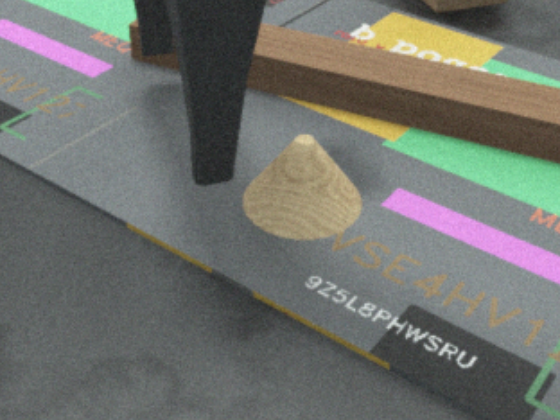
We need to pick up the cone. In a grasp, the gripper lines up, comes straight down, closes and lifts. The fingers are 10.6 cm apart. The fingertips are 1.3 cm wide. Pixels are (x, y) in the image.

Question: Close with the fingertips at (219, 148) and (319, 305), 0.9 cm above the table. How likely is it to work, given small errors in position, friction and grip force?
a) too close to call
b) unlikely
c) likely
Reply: b
